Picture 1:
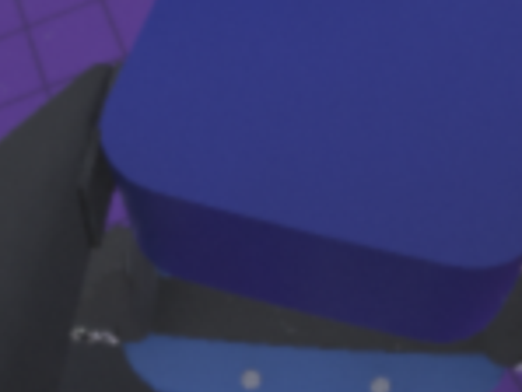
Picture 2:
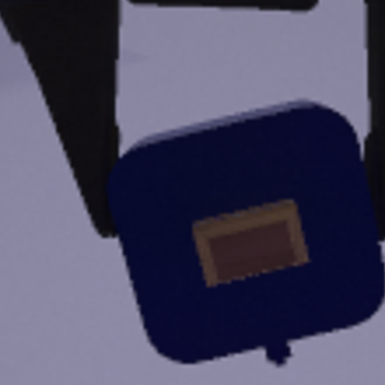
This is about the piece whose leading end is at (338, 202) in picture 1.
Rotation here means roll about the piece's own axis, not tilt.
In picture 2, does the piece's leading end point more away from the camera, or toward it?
Toward

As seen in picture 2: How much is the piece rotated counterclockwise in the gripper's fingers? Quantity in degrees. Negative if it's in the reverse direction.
15

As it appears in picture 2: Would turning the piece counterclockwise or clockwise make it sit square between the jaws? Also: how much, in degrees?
15° clockwise

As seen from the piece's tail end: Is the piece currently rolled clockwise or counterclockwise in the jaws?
Clockwise
